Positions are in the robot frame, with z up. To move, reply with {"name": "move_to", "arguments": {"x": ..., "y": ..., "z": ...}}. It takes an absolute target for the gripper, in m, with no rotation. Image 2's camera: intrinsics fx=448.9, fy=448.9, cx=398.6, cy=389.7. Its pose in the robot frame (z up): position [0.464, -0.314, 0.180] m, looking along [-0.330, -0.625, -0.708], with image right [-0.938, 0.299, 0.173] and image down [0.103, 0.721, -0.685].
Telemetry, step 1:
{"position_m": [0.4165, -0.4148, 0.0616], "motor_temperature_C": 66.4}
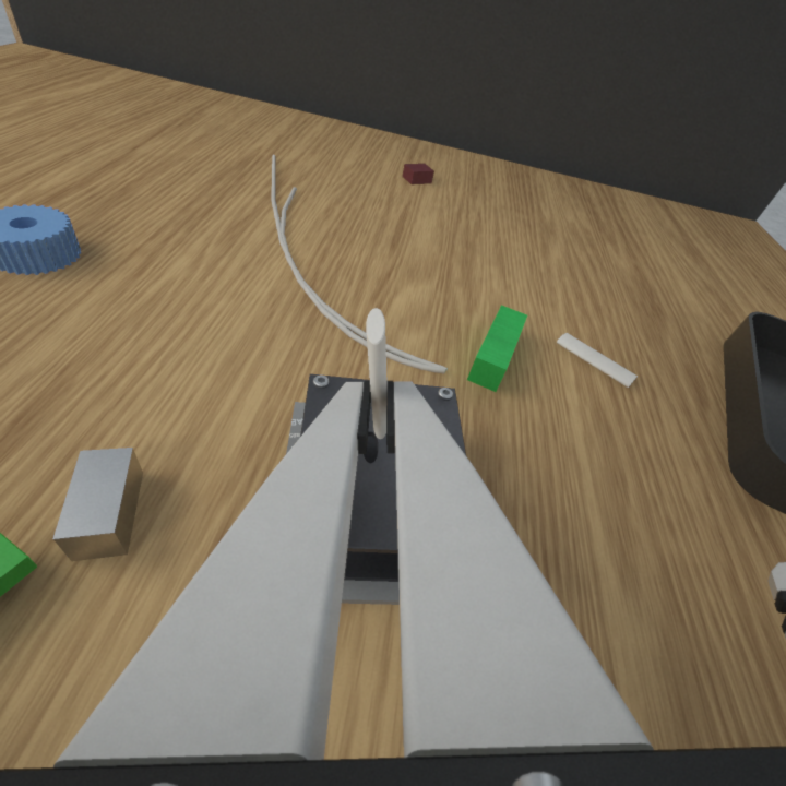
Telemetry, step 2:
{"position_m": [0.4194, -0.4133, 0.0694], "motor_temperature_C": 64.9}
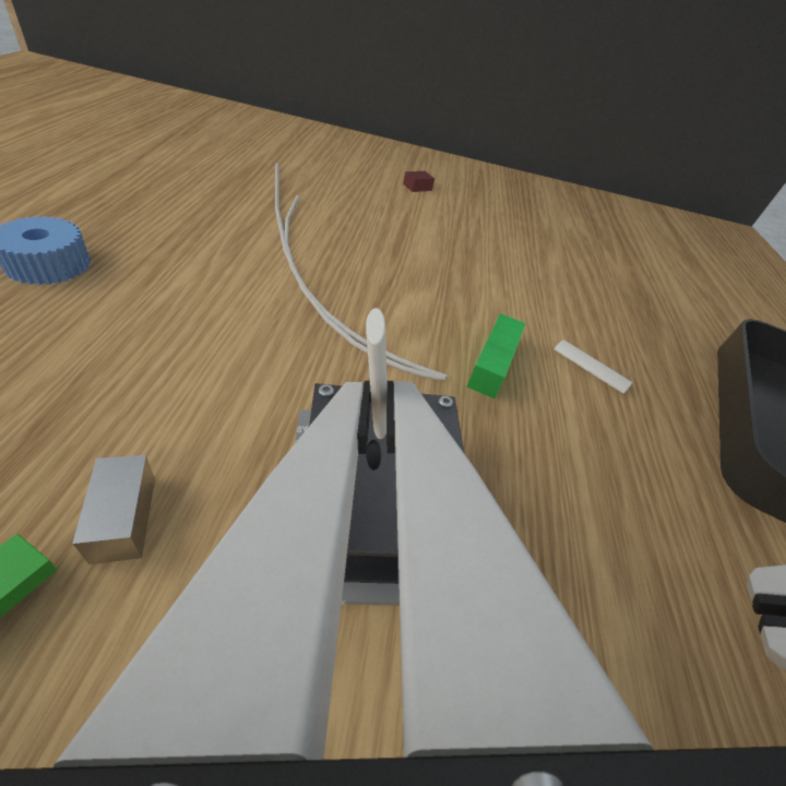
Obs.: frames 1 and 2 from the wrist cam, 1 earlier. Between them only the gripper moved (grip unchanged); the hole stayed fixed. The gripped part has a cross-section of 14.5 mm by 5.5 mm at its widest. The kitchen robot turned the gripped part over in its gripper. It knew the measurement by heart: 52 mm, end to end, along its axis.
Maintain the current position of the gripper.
{"name": "move_to", "arguments": {"x": 0.4194, "y": -0.4133, "z": 0.0694}}
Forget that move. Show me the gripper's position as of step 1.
[0.4165, -0.4148, 0.0616]
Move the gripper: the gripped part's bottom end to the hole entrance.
{"name": "move_to", "arguments": {"x": 0.4196, "y": -0.4125, "z": 0.0501}}
